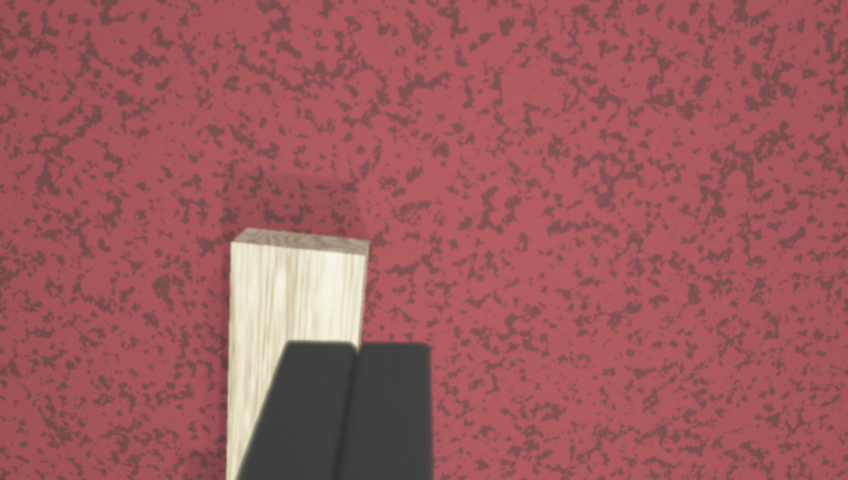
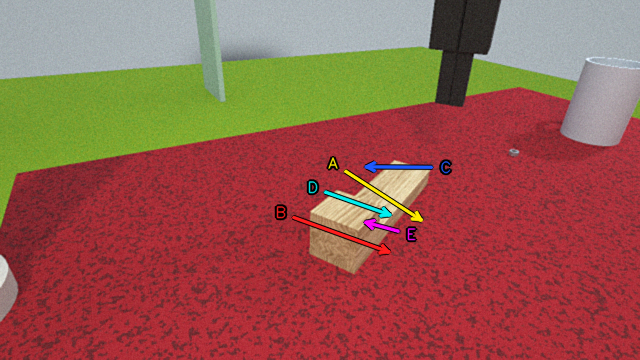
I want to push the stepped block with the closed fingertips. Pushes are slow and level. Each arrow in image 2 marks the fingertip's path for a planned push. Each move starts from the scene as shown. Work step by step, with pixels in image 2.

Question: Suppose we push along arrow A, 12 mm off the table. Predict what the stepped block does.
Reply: Center of mass: (371, 209)
Path: (345, 171) to (420, 219)
Looking along the push, its line passes 25 mm left of the center of mass.
Pushing on the left turns it clockwise.
Answer: It slides, and turns clockwise by about 55° (seen from above).

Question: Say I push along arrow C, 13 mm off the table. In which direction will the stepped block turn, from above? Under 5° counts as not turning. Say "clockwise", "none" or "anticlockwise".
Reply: Center of mass: (371, 209)
Path: (431, 167) to (366, 166)
Looking along the push, its line passes 80 mm right of the center of mass.
Pushing on the right turns it counterclockwise.
Answer: anticlockwise

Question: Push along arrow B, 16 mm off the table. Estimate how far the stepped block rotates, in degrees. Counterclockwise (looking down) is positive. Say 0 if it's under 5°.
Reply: Center of mass: (371, 209)
Path: (293, 217) to (388, 251)
Looking along the push, its line passes 49 mm right of the center of mass.
Pushing on the right turns it counterclockwise.
Answer: 41
